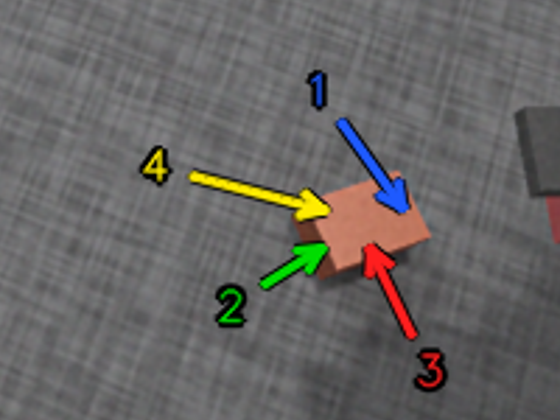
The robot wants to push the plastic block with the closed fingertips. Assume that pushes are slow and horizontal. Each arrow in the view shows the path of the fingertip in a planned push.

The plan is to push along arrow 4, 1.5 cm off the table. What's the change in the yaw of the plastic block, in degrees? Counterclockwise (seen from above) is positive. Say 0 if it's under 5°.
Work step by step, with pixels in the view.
The push goes from (193, 176) to (323, 210).
In the view, it goes mostly right.
The center of mass is at (358, 225). Projected to the push's height, it's at (363, 222).
The push's line passes through the center of mass.
Pushing right, through the center of mass, slides it with almost no turn.
Answer: 0
